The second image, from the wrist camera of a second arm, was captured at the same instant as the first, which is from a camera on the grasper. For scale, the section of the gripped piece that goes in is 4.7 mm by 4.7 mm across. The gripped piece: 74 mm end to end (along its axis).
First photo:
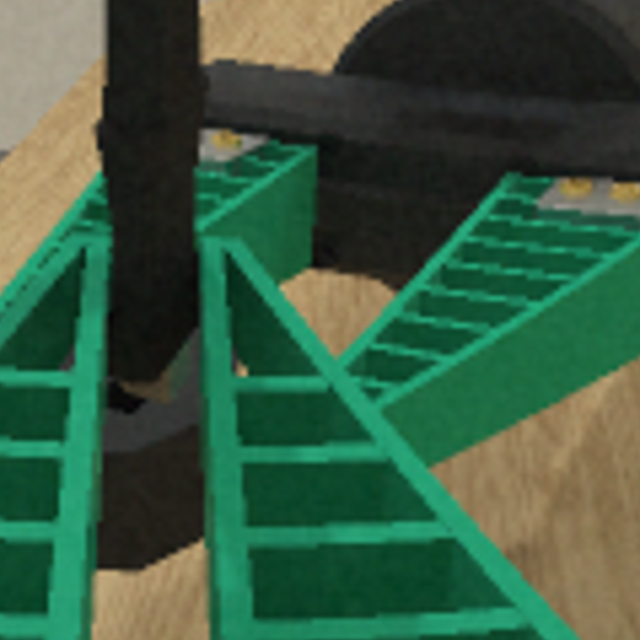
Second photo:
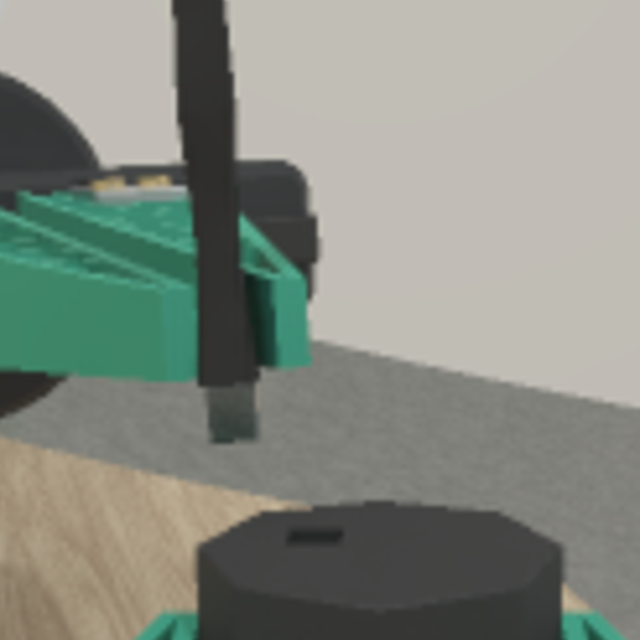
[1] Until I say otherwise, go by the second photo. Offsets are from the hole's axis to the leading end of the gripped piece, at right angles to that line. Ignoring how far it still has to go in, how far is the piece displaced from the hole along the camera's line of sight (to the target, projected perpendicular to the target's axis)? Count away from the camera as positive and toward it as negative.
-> +7.4 mm
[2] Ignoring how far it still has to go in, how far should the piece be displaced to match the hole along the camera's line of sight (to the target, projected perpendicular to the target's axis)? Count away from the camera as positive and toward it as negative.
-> -7.4 mm
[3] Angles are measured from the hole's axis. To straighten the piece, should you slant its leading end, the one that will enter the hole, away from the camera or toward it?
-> away
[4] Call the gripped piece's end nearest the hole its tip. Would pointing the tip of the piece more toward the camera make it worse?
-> Yes
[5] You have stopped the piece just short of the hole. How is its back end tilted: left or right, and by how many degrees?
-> Left, 5°
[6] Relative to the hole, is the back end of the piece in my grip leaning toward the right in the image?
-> No
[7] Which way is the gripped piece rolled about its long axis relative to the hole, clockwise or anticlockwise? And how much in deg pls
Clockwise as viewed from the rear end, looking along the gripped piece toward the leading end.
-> Hard to tell from this view: somewhere between 2° clockwise and 40° anticlockwise. I'd look again from closer, or from another side.
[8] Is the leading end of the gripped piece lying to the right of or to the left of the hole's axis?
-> left
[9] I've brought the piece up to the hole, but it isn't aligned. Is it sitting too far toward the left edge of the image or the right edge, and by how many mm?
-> The left edge, 7.5 mm
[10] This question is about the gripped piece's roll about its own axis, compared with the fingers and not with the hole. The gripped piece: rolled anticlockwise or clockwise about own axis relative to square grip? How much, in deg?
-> Hard to tell from this view: somewhere between 46° clockwise and 4° clockwise. I'd look again from closer, or from another side.
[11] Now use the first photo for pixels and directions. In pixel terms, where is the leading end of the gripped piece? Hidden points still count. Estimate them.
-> [156, 384]
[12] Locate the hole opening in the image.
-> [121, 397]
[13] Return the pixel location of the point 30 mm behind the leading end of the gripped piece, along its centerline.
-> [153, 128]
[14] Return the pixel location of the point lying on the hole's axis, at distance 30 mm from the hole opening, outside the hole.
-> [106, 142]
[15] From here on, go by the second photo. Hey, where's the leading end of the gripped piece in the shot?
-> [236, 439]
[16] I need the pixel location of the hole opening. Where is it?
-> [315, 536]
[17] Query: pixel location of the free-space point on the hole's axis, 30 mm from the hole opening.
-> [314, 230]
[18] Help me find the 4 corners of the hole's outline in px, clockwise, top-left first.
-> [289, 528], [342, 529], [341, 544], [286, 543]
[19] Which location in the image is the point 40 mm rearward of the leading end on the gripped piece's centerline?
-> [202, 48]
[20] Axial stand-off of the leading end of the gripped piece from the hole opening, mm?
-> 8.0 mm
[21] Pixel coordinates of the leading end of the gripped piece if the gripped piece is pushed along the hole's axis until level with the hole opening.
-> [237, 515]
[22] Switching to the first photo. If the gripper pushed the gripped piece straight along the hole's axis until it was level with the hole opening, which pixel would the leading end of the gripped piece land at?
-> [159, 449]
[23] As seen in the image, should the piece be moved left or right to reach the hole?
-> Left
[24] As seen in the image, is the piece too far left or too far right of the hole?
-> Too far right
